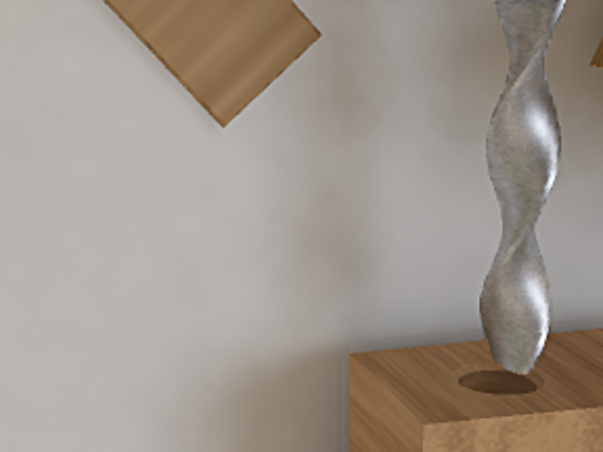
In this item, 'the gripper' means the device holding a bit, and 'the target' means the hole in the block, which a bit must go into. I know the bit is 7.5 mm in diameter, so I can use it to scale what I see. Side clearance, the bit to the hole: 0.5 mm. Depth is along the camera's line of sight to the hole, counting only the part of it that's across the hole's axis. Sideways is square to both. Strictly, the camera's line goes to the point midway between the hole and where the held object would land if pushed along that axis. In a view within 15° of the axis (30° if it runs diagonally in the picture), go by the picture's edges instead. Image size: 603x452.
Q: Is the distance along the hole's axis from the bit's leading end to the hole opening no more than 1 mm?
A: no

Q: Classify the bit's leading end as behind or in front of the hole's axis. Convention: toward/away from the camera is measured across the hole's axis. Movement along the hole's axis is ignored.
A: in front

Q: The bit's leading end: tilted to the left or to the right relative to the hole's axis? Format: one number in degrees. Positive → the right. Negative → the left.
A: 0
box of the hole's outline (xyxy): [458, 364, 537, 392]
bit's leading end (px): (512, 362)
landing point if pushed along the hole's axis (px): (510, 387)
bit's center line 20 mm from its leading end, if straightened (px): (520, 196)

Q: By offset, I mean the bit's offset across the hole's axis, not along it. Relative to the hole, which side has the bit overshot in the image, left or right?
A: Right
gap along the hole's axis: 3.2 mm
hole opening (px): (497, 378)
